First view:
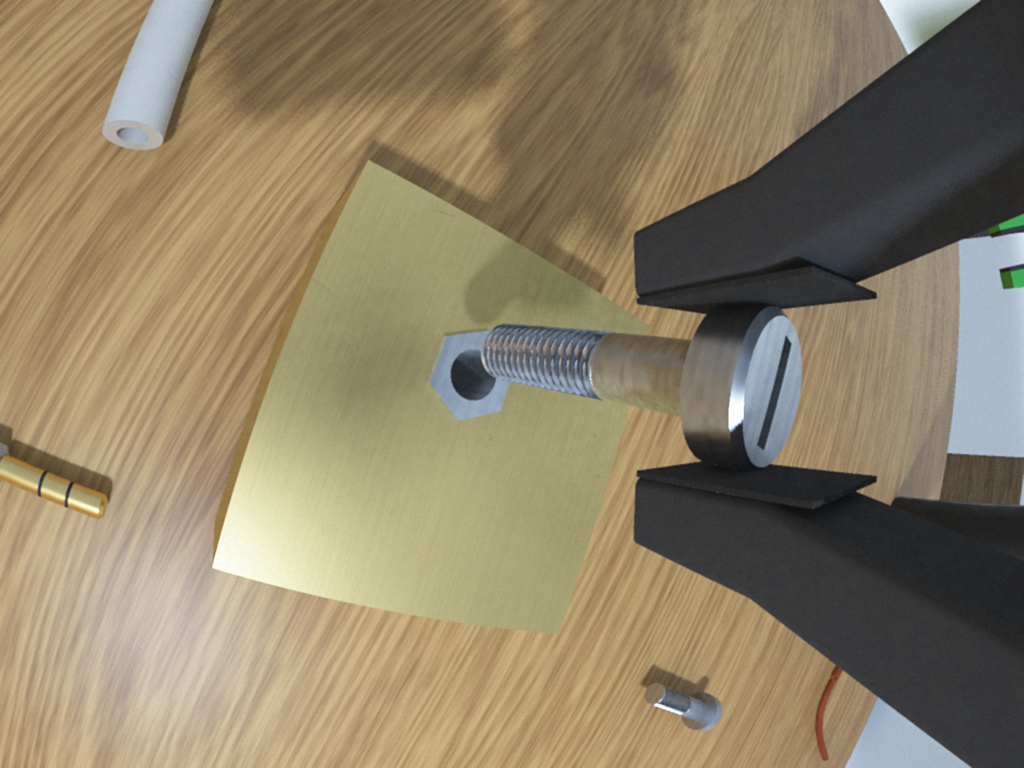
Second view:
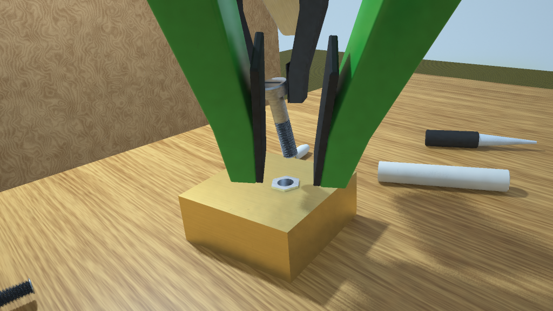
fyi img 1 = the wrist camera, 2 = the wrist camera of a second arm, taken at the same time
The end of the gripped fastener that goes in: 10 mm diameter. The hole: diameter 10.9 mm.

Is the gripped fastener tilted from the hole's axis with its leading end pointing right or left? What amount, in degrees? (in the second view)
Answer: Right, 10 degrees

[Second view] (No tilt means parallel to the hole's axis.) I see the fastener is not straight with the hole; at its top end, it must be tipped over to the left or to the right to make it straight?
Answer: It must be tipped to the right.

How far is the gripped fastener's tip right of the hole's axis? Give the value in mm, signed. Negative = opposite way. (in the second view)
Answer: +5

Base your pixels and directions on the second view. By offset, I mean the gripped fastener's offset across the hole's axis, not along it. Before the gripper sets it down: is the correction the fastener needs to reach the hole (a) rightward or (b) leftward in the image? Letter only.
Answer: b

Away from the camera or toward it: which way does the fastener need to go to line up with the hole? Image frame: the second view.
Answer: toward

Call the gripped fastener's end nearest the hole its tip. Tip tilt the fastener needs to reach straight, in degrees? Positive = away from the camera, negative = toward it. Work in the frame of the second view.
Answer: -5°

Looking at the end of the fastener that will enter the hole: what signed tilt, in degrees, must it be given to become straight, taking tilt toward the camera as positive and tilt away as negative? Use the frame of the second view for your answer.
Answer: 5°
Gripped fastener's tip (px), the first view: x=502, y=351
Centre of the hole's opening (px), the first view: x=473, y=374
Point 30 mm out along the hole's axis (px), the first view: x=559, y=370
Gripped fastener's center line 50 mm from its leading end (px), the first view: x=775, y=392
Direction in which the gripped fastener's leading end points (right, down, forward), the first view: [-0.62, -0.14, 0.77]
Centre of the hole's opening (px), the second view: x=285, y=182
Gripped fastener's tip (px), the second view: x=290, y=154
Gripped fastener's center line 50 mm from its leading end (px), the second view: x=272, y=82
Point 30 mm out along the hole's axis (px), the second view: x=282, y=140
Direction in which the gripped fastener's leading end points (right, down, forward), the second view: [0.23, 0.86, 0.46]
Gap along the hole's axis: 18 mm
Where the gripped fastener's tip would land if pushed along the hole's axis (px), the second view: x=292, y=180
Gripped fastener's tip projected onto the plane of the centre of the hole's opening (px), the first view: x=457, y=356

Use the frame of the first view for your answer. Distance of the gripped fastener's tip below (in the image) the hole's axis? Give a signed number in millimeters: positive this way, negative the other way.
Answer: -4

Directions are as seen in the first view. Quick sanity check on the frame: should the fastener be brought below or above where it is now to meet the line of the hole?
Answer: Below
